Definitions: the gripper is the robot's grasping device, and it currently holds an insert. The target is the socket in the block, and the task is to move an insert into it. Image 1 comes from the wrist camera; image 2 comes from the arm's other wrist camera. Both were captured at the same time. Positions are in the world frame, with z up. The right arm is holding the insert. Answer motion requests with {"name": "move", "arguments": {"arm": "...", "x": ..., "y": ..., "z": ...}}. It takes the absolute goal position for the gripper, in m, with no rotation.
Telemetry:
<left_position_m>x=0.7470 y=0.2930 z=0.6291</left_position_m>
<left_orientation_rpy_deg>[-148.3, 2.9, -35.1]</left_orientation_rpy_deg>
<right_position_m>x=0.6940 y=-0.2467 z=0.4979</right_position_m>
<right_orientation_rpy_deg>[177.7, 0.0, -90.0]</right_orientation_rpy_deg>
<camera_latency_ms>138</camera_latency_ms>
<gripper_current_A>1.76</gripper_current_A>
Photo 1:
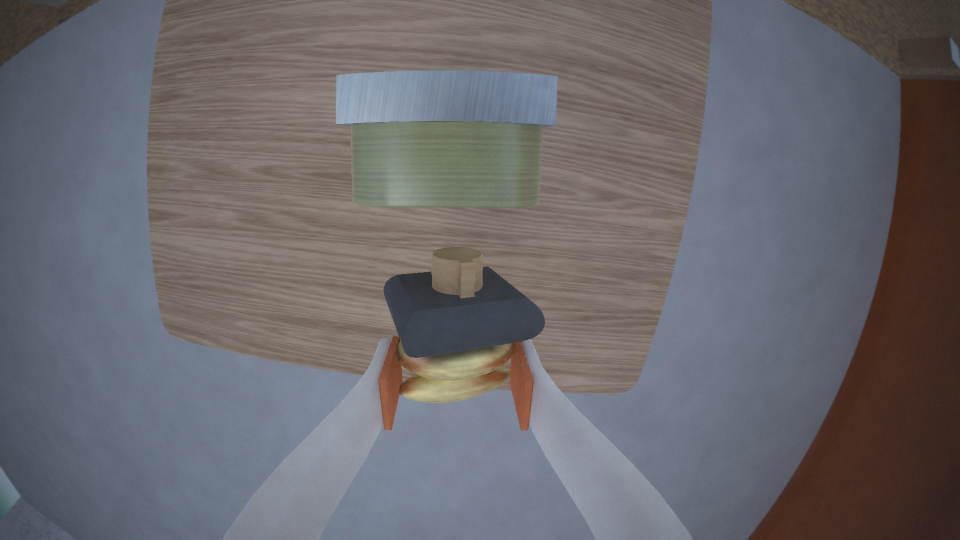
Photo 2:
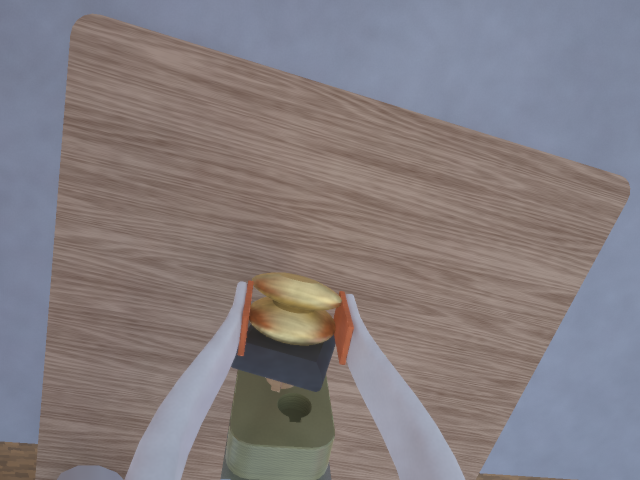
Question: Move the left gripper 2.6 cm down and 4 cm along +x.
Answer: {"name": "move", "arguments": {"arm": "left", "x": 0.7870, "y": 0.2930, "z": 0.6031}}
